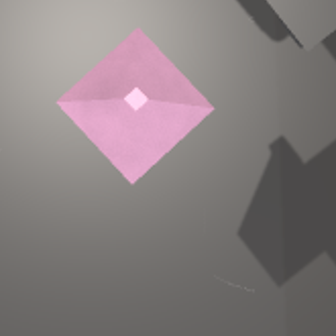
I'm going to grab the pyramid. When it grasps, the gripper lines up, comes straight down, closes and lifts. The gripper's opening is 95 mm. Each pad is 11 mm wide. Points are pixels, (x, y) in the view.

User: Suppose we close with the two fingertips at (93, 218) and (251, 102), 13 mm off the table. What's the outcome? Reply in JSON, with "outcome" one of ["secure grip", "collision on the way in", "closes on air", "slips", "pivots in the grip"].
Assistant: {"outcome": "closes on air"}
